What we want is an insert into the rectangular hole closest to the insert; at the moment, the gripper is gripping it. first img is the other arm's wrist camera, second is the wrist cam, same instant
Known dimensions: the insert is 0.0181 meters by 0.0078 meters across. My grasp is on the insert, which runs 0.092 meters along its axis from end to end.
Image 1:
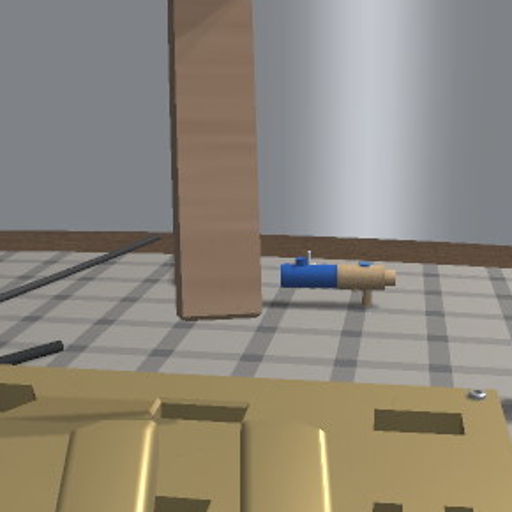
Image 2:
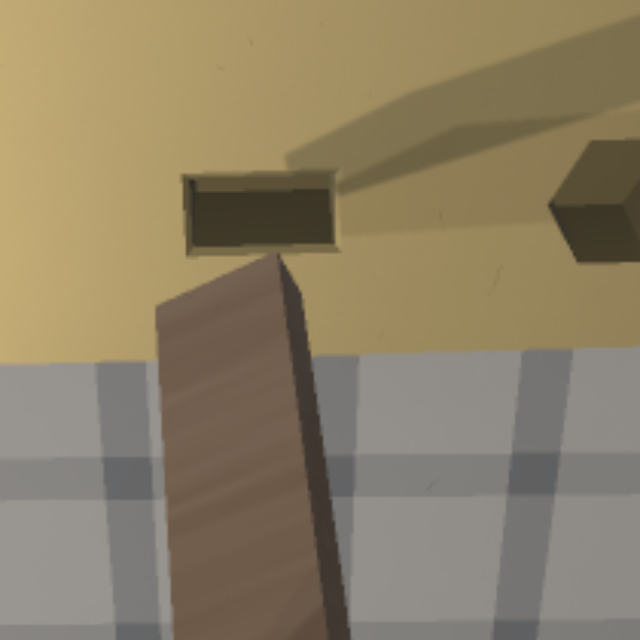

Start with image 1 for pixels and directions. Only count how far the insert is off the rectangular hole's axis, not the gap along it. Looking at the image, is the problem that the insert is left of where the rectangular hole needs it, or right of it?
It's right of it.
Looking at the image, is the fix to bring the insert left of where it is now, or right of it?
The fix is to bring it left.
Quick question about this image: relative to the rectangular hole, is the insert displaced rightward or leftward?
It's displaced rightward.
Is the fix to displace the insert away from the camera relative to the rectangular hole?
No
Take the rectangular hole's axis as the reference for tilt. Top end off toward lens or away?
away
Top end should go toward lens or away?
toward
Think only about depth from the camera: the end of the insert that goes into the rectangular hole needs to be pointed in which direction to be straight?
Away from the camera
